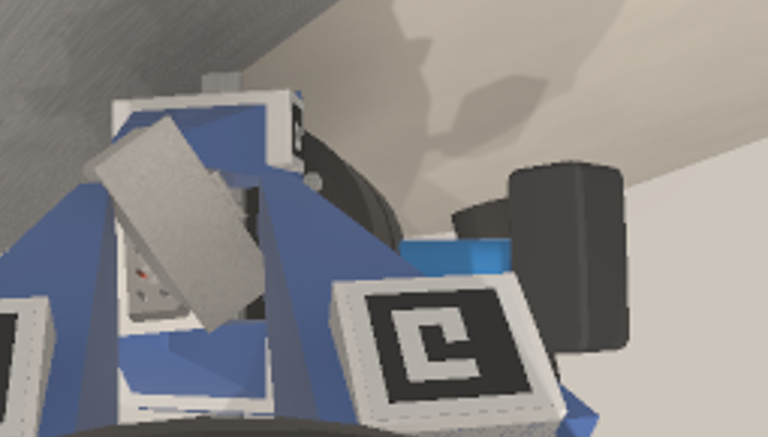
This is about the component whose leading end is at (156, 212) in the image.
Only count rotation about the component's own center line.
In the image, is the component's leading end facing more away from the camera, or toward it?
away

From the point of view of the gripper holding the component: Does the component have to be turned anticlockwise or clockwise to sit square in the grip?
clockwise
